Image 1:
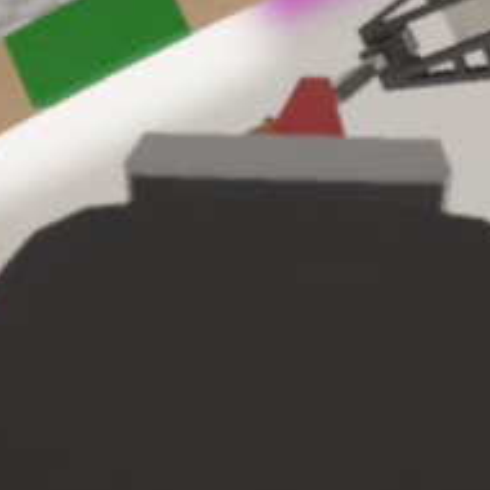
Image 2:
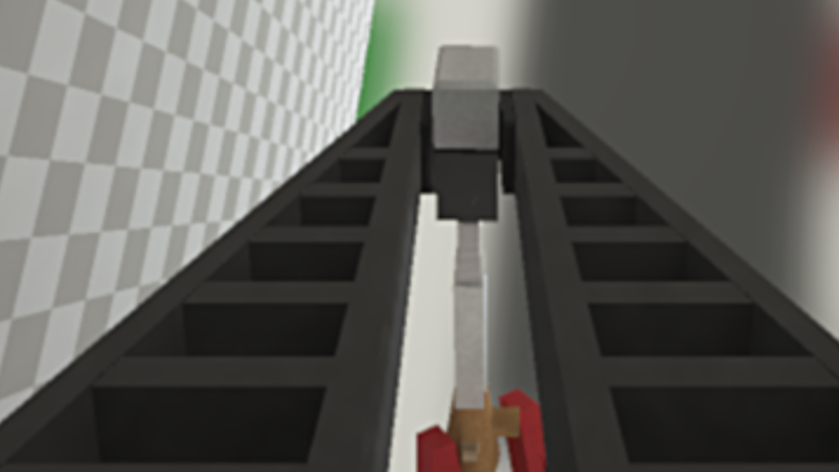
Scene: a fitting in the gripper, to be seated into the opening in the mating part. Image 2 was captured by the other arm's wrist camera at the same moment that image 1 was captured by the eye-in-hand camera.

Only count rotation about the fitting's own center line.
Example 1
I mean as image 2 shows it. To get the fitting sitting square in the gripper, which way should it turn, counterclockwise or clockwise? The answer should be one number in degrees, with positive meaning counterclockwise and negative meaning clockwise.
30

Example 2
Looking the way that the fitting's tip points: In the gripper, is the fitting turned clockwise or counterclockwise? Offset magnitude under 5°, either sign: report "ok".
counterclockwise

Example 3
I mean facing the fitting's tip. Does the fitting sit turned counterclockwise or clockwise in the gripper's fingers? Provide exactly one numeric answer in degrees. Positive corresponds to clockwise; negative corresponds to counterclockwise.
30
